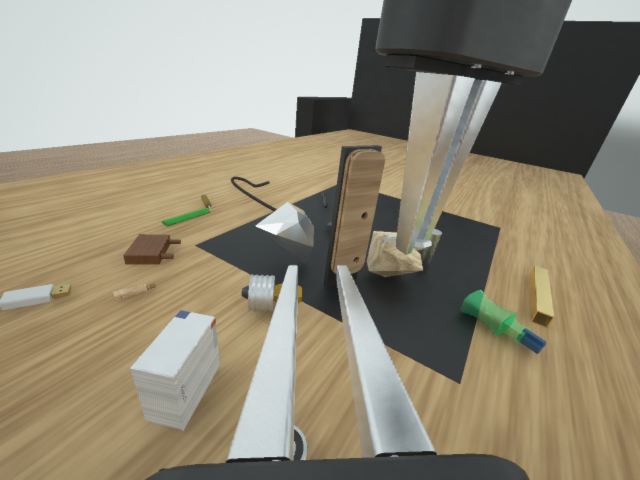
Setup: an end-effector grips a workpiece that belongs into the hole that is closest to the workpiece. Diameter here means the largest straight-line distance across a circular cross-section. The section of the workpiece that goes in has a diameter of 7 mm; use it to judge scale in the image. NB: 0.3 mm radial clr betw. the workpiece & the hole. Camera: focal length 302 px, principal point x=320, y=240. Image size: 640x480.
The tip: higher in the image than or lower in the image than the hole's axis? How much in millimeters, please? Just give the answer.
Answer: 8.3 mm lower
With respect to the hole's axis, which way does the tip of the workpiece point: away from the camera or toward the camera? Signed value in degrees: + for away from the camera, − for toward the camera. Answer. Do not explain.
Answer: 13
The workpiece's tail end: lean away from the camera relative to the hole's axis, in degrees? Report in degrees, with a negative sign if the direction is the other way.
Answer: -13
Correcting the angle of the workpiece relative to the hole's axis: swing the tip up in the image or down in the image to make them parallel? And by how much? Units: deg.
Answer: 18 deg up
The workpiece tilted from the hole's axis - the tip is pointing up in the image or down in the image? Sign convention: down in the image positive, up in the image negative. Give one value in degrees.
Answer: 18
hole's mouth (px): x=364, y=216
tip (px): x=383, y=238
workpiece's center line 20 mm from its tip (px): x=400, y=240
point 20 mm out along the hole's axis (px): x=379, y=224
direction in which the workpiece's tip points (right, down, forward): [-0.52, -0.09, 0.85]
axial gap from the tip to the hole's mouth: 30.6 mm
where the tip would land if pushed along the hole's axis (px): x=360, y=224
